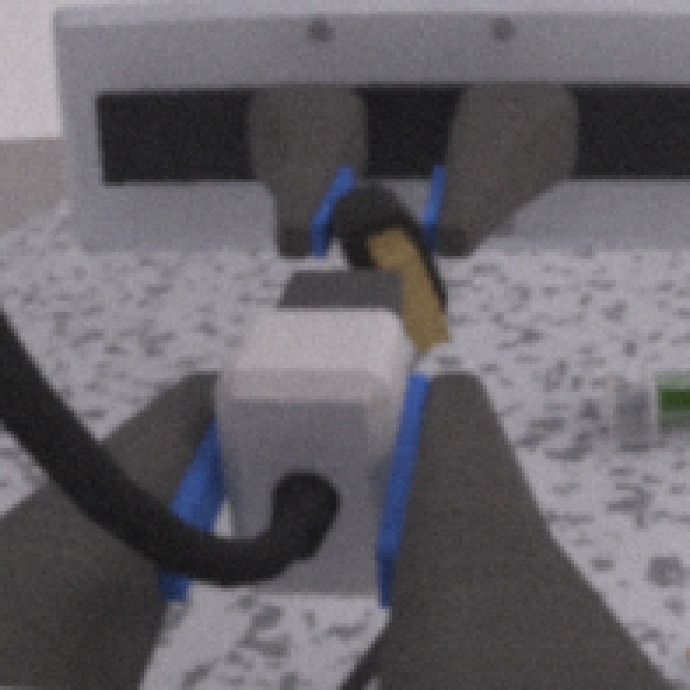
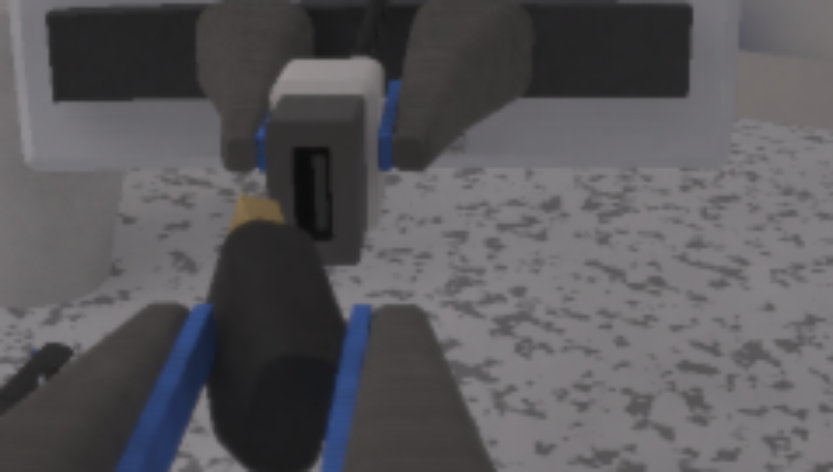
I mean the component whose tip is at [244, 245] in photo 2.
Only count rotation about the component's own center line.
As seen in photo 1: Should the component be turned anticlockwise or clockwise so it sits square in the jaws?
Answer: clockwise
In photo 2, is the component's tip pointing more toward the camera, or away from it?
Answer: away
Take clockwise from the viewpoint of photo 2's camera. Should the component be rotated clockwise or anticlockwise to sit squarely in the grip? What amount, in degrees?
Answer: anticlockwise, 20.1°
